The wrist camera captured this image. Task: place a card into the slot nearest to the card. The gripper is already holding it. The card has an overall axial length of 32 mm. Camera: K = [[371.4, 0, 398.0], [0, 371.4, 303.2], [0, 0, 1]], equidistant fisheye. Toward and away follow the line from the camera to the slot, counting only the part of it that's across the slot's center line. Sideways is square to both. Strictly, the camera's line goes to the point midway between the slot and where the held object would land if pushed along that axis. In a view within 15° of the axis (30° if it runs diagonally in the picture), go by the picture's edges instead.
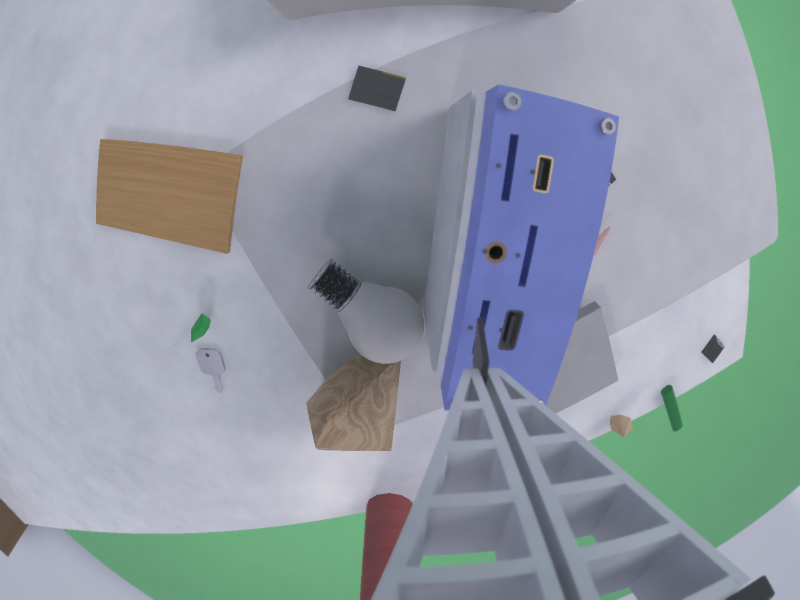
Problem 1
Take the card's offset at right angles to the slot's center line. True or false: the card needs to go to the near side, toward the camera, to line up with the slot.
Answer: True
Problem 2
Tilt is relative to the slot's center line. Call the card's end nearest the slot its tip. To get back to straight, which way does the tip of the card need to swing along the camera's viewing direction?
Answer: Toward the camera
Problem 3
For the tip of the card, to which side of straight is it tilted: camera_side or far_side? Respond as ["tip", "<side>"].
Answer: ["tip", "far_side"]
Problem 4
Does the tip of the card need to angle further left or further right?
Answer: Further left
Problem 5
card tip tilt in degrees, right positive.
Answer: 7
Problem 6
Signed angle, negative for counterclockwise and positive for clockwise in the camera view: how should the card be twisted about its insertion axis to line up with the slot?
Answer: 6°
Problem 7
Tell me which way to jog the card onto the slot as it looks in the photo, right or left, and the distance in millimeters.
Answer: Right, 4 millimeters
